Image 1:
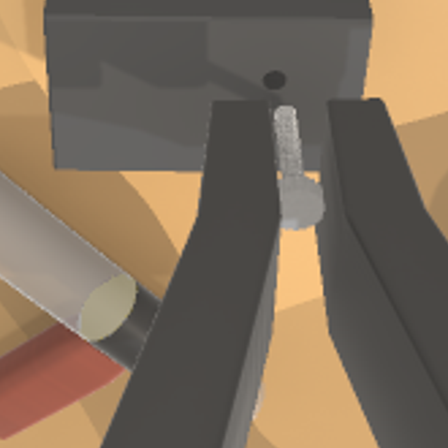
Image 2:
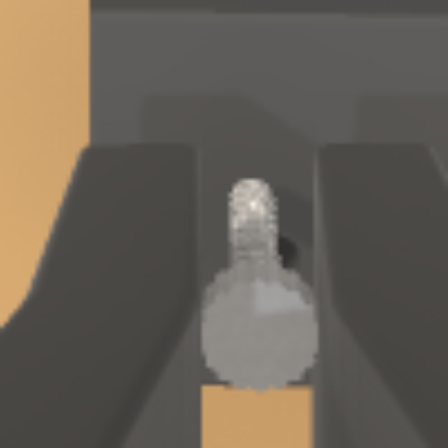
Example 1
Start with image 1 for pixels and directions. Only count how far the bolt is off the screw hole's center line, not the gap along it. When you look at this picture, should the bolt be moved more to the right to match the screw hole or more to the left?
left
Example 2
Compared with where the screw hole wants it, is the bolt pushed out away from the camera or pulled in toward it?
Pushed out
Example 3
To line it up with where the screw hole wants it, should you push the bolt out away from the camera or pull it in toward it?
Pull in
